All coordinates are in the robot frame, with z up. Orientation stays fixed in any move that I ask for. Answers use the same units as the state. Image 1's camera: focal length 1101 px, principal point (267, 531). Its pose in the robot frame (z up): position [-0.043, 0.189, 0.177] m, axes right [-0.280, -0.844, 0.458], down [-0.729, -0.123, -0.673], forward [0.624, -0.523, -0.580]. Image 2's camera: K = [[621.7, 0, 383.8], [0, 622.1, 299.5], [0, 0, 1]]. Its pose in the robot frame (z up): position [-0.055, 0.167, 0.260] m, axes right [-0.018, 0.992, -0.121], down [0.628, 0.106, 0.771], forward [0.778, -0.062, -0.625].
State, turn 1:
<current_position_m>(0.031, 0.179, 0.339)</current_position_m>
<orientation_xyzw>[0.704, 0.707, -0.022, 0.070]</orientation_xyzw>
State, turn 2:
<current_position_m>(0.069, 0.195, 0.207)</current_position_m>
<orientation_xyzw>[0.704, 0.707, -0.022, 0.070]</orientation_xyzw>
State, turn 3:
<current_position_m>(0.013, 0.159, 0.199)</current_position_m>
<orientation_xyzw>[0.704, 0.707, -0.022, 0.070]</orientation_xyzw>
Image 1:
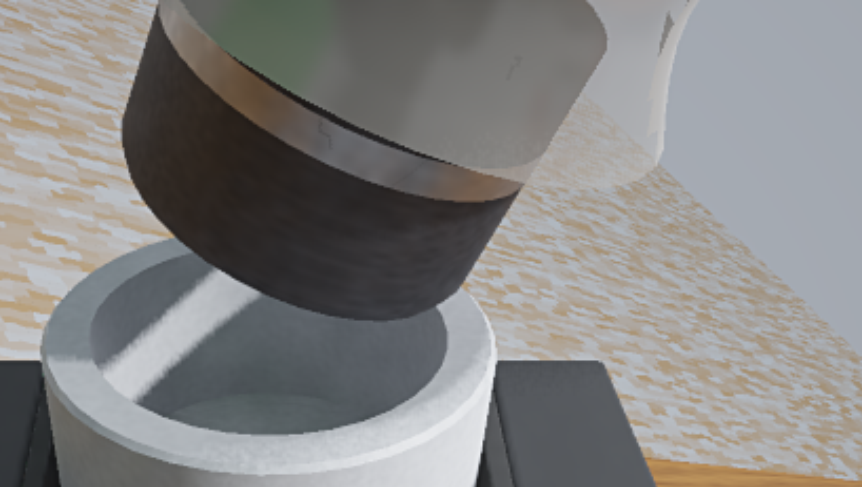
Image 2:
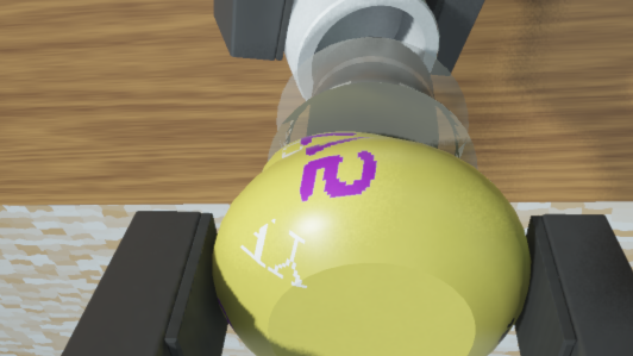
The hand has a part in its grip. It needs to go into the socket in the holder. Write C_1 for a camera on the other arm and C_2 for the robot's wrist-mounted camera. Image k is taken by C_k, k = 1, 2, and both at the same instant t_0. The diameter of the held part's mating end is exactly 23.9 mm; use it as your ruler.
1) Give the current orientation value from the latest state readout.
[0.704, 0.707, -0.022, 0.070]

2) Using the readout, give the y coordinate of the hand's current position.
0.159 m

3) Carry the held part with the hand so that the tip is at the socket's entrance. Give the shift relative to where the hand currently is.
(-0.002, -0.002, -0.008)
